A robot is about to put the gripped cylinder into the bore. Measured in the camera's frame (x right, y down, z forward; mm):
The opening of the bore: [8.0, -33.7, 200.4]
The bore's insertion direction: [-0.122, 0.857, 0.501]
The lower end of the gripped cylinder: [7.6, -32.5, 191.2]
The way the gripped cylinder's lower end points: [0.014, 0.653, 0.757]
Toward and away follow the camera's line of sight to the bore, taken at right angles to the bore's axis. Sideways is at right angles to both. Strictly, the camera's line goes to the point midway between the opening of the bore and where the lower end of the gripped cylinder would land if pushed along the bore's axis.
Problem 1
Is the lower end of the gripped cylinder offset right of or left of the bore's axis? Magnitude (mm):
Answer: 0.0 mm

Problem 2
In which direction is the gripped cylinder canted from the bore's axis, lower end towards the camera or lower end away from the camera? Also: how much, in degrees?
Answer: Away, 20°

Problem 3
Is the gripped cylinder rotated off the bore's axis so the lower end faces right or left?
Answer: Right

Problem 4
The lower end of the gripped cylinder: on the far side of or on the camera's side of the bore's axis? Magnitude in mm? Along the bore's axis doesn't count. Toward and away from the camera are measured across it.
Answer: Camera's side, 8.6 mm
